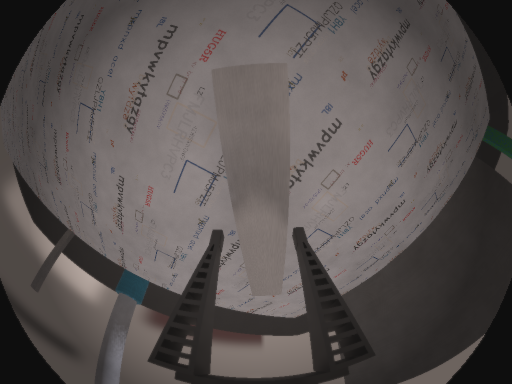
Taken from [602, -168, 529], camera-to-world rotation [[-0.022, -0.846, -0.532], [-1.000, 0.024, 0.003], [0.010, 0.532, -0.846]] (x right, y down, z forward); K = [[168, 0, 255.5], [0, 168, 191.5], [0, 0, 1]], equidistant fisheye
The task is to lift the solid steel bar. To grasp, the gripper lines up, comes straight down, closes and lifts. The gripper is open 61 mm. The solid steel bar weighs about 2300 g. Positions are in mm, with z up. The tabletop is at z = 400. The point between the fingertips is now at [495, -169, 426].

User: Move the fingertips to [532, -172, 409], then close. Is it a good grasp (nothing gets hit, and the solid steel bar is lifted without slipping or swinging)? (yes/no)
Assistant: no

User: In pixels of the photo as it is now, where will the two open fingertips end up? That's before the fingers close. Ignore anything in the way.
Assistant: [224, 187] and [297, 185]

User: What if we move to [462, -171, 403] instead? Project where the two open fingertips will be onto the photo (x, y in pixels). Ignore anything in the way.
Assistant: [232, 238] and [287, 237]

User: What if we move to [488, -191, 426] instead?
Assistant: [249, 239] and [314, 235]

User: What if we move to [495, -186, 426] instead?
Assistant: [243, 233] and [311, 230]

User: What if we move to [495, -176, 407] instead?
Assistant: [234, 219] and [296, 217]
